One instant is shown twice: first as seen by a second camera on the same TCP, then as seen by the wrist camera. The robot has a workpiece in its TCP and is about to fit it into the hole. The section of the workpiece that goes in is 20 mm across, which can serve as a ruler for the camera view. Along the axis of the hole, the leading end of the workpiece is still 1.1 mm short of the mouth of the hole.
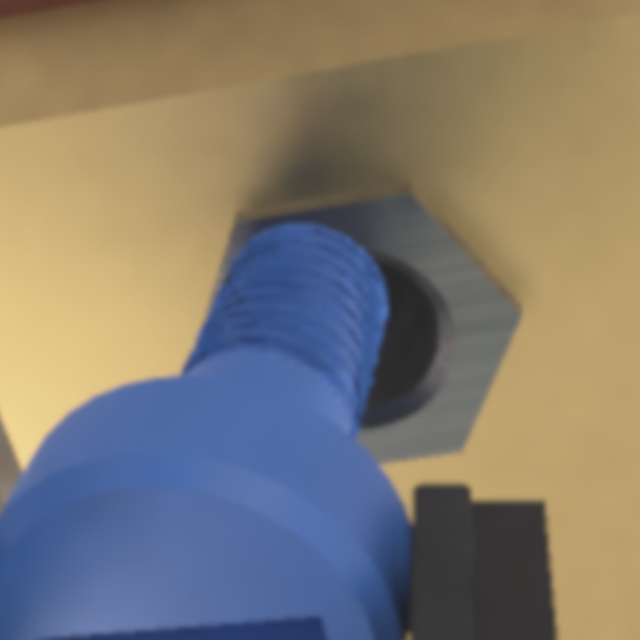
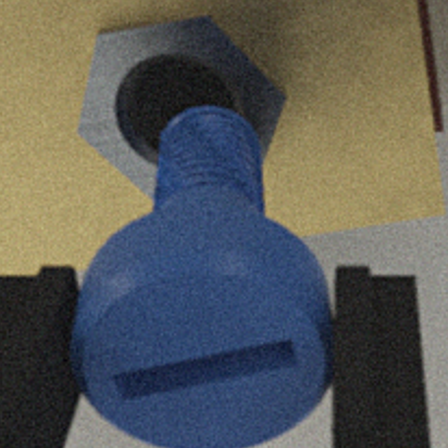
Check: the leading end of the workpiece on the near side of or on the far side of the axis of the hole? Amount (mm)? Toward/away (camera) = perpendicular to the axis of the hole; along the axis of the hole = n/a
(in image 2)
Far side, 4.8 mm
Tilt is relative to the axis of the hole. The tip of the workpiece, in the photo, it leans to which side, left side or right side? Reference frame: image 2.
left
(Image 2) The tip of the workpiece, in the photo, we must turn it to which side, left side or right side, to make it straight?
right
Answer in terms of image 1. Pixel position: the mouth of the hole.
(354, 343)
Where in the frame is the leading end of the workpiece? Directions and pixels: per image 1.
(307, 296)
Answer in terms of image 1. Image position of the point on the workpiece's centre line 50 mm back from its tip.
(221, 541)
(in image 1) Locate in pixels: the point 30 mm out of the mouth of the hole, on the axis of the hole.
(342, 480)
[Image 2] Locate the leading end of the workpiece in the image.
(210, 150)
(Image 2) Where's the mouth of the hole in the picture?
(180, 115)
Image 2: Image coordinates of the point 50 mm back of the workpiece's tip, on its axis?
(207, 302)
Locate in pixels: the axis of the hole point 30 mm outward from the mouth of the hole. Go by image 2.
(156, 195)
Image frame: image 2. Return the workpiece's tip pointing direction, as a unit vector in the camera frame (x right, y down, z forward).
[-0.10, -0.62, 0.77]
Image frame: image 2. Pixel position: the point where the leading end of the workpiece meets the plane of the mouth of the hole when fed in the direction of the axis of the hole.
(211, 147)
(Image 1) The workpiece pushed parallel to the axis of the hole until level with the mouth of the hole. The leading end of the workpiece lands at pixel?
(308, 292)
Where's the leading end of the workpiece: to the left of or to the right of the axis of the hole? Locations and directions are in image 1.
Left
